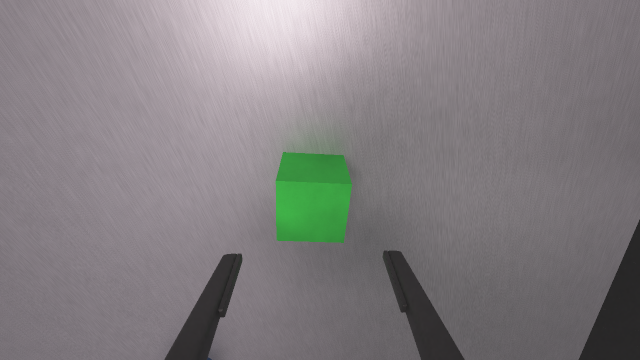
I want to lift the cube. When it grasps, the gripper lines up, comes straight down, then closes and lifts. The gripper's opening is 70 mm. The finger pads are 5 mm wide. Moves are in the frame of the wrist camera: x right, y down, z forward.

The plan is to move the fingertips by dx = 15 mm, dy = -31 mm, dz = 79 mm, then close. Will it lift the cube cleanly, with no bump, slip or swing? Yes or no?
No

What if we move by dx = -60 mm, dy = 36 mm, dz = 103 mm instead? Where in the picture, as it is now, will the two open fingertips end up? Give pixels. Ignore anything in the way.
(209, 262) and (288, 261)

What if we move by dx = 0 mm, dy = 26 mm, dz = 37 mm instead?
(259, 280) and (369, 278)
